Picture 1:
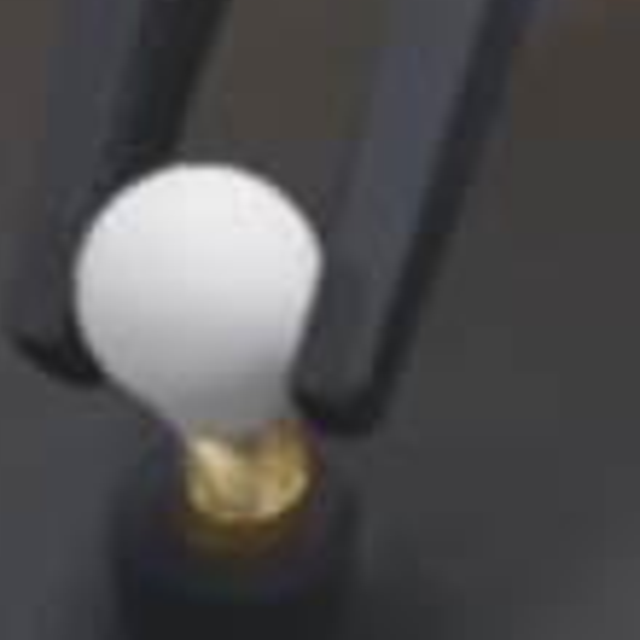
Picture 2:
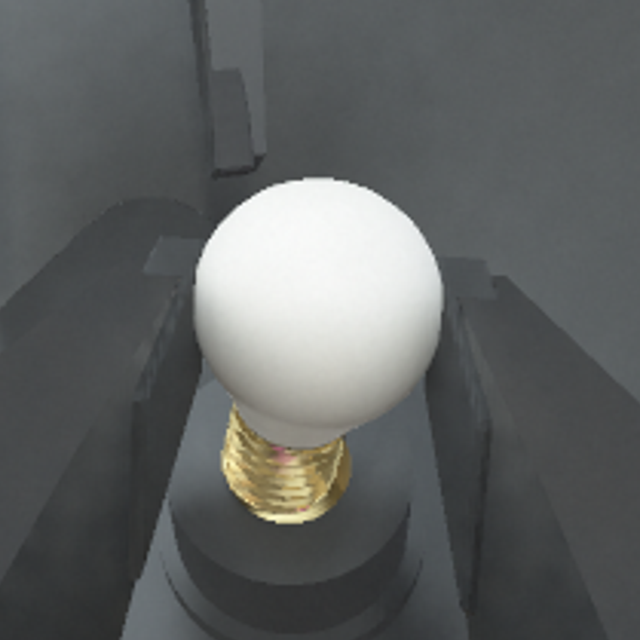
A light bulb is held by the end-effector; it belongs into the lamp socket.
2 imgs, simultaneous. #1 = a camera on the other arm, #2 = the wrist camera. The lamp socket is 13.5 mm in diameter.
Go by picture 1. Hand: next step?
Swing the light bulb's top 11.0 degrees to the right and 4.6 degrees further from the camera, pivoting on its leading end. Move the light bulb 1.5 mm to the left and 1.5 mm nearer to the camera. Then slide it straight in.

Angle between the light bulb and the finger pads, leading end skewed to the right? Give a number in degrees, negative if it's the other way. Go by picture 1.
6.8
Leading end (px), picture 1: (249, 483)
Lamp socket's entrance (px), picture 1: (233, 509)
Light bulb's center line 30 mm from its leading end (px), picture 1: (191, 255)
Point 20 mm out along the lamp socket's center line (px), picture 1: (236, 355)
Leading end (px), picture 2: (277, 468)
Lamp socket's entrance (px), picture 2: (287, 463)
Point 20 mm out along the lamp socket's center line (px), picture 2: (283, 363)
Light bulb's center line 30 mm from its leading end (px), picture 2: (324, 273)
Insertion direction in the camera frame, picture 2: [0.07, 0.66, 0.74]
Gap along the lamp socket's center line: 2.5 mm
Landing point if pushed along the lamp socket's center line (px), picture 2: (277, 479)
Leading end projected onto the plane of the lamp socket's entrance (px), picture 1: (248, 500)

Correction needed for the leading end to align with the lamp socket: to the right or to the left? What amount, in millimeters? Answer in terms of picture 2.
Right, 1.2 mm

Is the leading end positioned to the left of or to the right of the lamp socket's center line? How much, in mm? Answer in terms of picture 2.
Left, 1.2 mm
